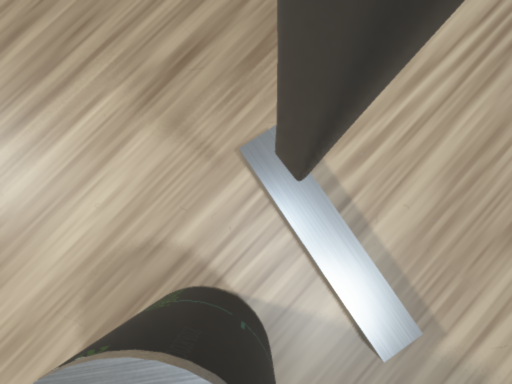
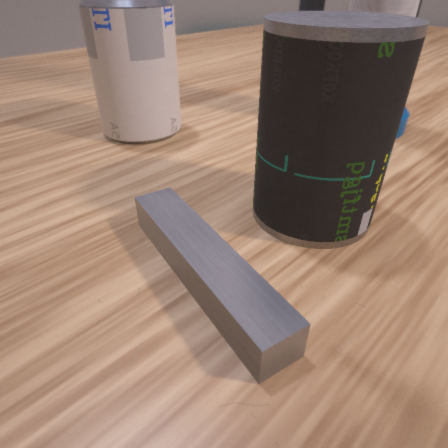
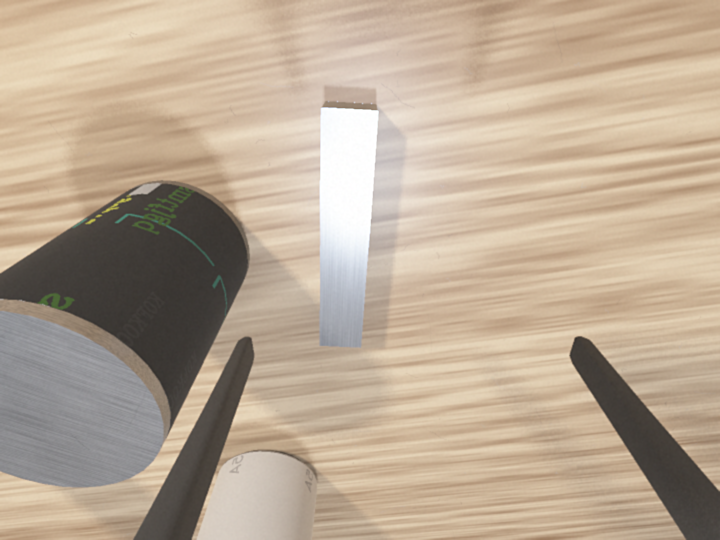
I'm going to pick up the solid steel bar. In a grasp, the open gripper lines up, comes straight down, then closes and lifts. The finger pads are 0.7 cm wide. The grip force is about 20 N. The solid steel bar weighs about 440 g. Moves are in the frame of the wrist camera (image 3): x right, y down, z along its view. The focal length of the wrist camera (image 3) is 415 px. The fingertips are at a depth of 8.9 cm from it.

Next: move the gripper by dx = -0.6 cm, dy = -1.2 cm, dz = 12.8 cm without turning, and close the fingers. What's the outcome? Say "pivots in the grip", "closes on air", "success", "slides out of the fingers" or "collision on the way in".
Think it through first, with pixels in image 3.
Open fingertips: (303, 278) and (433, 278)
Their height above the table: 0.9 cm
Way in: clear.
The fingers overlap it by 1.1 cm from their tips.
Width at the pads: 2.2 cm
Once gripped, the pads press on it about 5° from head-on.
Weight: about 440 g
Center of mass: (345, 237), 2.4 cm horizontally from the middle of where it's gripped
The pads can hold that.
Answer: success

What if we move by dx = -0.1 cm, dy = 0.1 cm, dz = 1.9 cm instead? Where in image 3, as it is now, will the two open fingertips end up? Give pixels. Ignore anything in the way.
(267, 336) and (529, 336)

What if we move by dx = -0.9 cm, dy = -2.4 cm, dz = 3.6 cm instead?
(254, 246) and (480, 245)

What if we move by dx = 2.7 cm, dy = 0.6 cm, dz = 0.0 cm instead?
(377, 376) and (697, 376)

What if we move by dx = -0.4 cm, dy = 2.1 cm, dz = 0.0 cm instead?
(233, 445) and (551, 446)

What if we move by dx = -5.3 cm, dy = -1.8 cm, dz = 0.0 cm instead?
(6, 263) and (322, 262)

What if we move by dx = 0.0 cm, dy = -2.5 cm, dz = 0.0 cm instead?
(253, 231) and (571, 230)

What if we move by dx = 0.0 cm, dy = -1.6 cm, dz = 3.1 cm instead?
(280, 272) and (516, 271)

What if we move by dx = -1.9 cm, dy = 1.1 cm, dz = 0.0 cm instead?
(164, 400) and (481, 400)
